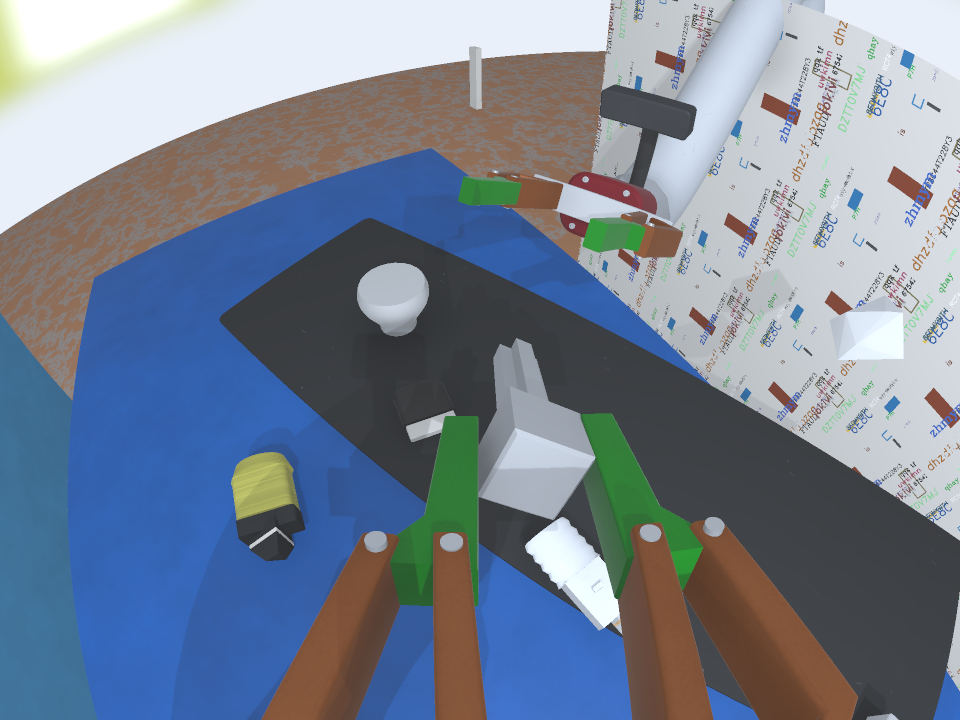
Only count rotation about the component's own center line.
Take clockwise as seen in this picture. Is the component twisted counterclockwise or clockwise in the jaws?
clockwise

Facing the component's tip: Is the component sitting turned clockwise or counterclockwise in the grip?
counterclockwise
